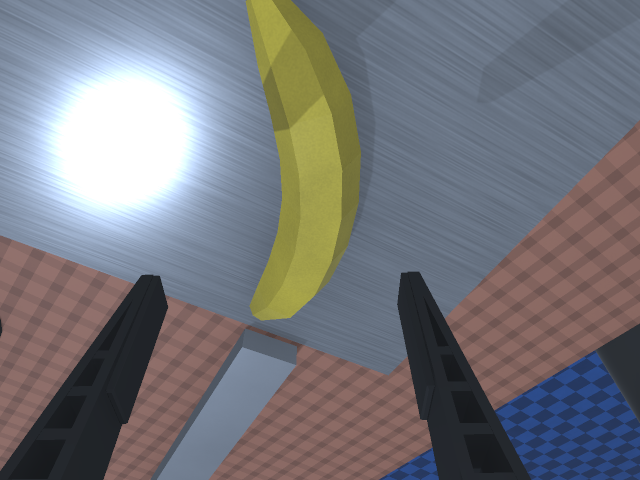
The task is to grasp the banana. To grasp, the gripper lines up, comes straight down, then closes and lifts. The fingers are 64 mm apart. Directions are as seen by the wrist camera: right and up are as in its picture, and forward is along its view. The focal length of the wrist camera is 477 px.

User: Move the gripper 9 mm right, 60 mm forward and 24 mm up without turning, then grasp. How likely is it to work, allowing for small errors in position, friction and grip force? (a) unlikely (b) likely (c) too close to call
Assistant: b

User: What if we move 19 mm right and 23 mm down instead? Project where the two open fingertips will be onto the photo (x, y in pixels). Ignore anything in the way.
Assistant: (232, 373) and (466, 370)

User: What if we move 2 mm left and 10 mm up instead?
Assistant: (155, 255) and (389, 252)

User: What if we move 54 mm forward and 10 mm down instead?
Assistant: (210, 302) and (375, 300)

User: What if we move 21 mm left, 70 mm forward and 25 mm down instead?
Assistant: (168, 333) and (320, 331)

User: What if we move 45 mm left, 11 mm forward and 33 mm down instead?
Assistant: (25, 399) and (241, 397)
